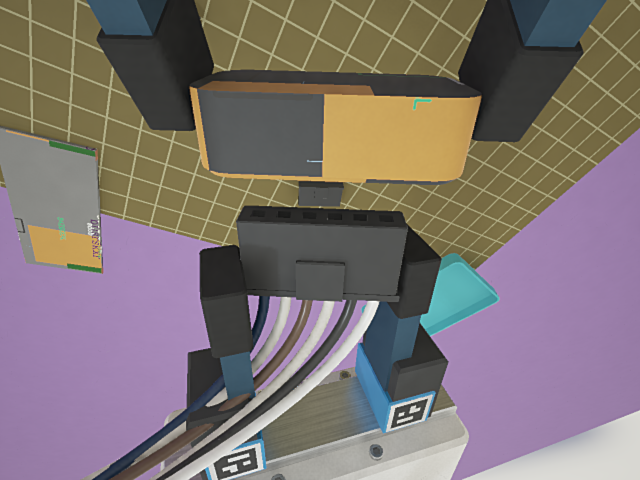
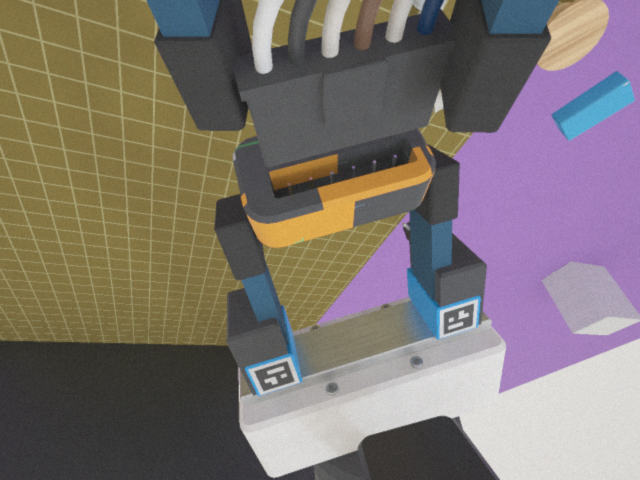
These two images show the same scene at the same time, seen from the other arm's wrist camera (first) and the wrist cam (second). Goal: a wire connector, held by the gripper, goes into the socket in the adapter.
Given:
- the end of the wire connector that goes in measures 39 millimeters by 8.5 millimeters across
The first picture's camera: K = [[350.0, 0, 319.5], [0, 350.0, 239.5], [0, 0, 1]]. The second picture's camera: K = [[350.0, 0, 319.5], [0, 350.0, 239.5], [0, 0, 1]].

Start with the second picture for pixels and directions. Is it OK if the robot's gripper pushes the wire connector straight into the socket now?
Yes. It's lined up and straight, so slide it straight in.
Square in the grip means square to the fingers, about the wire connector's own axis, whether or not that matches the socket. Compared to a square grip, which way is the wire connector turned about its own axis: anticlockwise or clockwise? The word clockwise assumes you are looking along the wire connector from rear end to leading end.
Anticlockwise
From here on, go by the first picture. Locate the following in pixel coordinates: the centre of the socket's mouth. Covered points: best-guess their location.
[323, 164]
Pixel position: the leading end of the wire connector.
[322, 215]
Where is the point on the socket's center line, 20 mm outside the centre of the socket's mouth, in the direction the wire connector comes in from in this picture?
[321, 242]
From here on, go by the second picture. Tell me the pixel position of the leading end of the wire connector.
[343, 133]
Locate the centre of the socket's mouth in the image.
[342, 166]
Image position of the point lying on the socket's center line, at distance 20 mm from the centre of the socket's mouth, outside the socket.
[344, 109]
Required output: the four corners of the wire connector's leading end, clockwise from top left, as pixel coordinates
[258, 140], [414, 101], [429, 126], [266, 168]
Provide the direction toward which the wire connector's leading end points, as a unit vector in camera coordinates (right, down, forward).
[0.04, 0.43, 0.90]
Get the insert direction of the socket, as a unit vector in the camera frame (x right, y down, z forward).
[0.04, 0.43, 0.90]
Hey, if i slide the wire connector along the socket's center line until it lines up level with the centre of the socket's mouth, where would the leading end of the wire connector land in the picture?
[342, 166]
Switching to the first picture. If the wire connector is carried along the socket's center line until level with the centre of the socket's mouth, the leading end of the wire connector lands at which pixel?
[323, 164]
